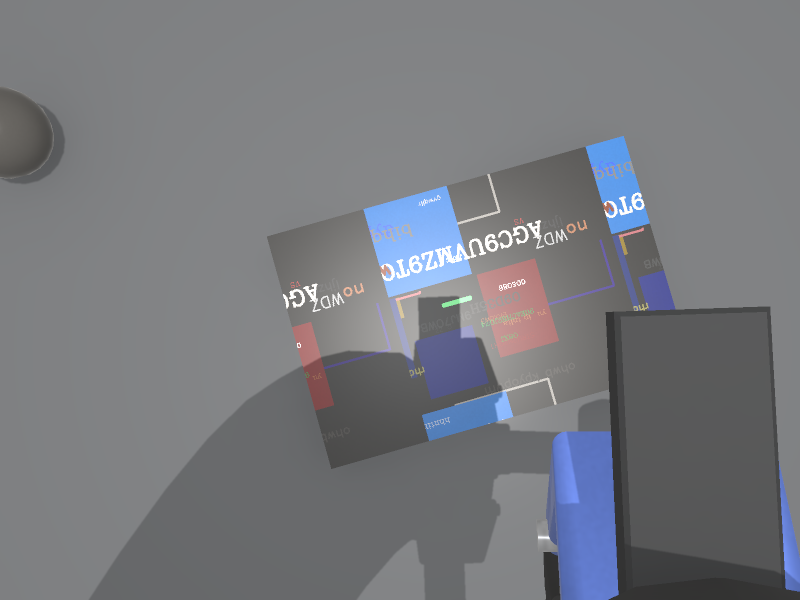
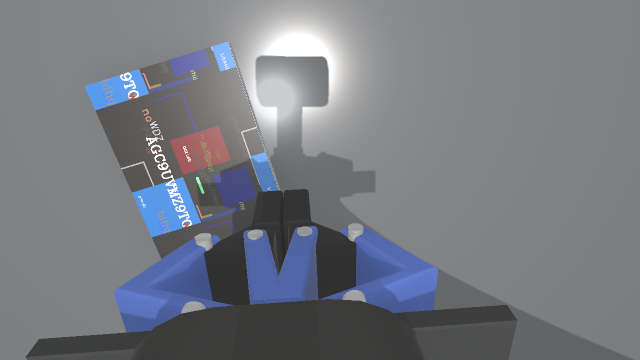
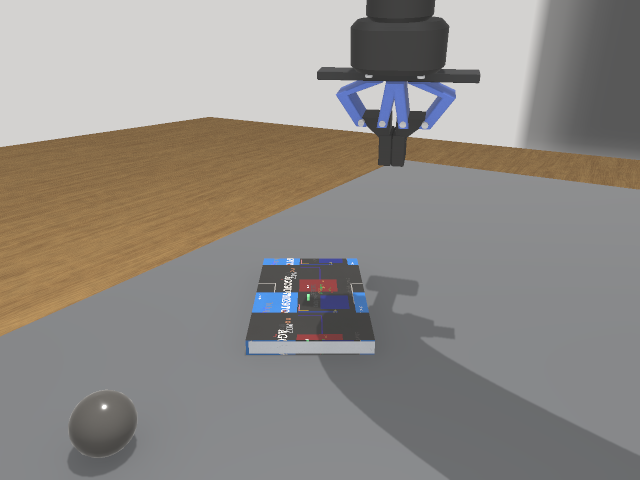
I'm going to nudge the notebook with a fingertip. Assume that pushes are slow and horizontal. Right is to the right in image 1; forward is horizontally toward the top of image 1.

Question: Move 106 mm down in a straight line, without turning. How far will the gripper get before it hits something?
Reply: All the way
